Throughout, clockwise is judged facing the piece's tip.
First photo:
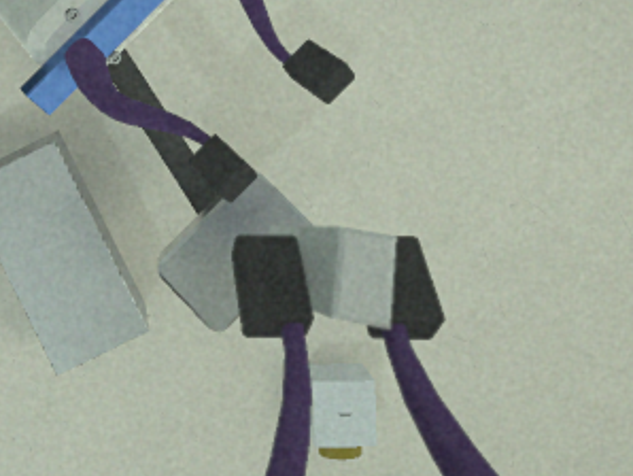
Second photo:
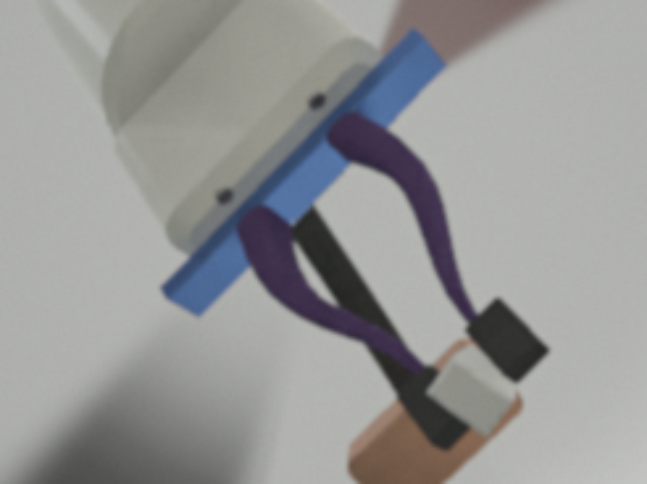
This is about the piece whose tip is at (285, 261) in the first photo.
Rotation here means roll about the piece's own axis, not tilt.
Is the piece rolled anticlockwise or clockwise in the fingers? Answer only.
anticlockwise
